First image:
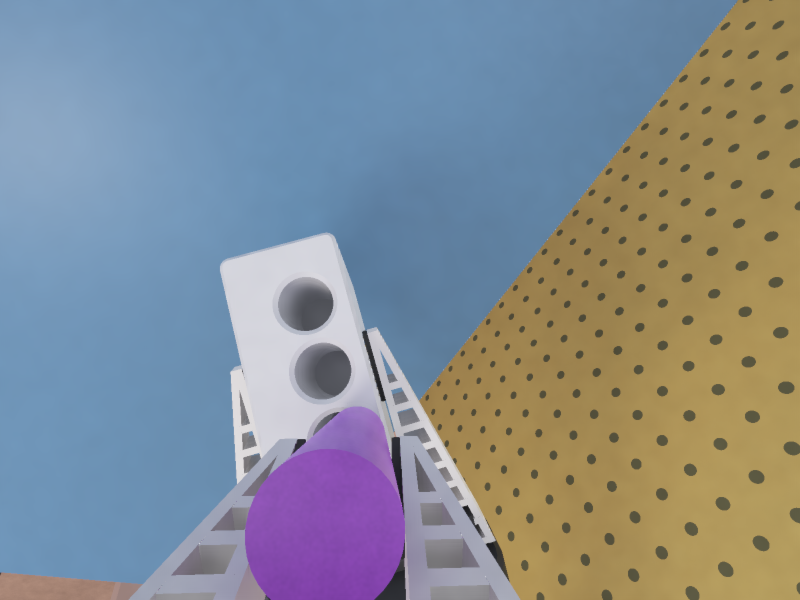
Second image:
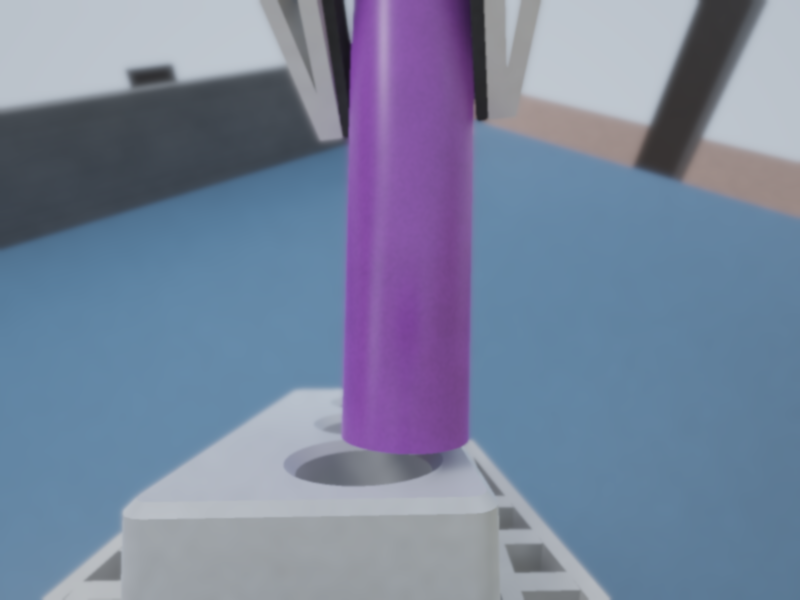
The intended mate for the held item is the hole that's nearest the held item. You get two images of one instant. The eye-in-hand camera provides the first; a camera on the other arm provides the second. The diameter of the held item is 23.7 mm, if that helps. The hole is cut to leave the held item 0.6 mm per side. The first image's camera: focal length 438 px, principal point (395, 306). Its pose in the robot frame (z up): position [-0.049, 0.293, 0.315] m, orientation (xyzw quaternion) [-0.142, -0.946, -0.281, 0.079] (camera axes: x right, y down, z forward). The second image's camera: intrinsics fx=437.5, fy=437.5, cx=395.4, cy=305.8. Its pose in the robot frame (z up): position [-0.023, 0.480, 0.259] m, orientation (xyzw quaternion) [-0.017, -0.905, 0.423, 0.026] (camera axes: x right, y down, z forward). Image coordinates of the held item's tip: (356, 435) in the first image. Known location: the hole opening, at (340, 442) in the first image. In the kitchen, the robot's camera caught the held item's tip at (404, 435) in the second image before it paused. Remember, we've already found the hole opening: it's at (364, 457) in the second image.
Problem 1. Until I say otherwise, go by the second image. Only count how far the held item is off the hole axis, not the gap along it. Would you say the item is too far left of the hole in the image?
No
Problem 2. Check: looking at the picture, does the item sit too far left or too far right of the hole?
Too far right
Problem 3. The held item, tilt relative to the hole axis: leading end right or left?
Left
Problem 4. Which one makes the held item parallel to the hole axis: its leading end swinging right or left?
Right
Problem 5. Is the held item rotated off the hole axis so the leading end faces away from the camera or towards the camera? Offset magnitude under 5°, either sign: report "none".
none
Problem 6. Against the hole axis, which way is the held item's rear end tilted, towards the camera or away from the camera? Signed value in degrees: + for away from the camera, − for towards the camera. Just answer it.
0
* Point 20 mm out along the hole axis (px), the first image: (334, 449)
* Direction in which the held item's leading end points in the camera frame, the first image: [-0.05, 0.17, 0.98]
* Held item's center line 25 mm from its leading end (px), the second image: (407, 301)
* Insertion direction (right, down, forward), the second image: [0.01, 1.00, -0.05]
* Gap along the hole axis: 3.7 mm
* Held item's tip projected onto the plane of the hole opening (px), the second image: (405, 455)
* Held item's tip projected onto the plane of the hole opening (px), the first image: (357, 434)
